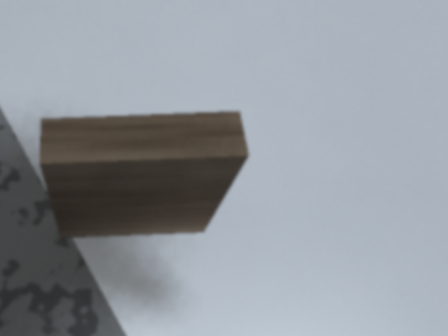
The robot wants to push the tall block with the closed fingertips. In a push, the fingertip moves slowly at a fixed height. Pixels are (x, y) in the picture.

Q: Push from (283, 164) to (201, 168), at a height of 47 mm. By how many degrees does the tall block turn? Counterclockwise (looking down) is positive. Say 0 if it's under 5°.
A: 0
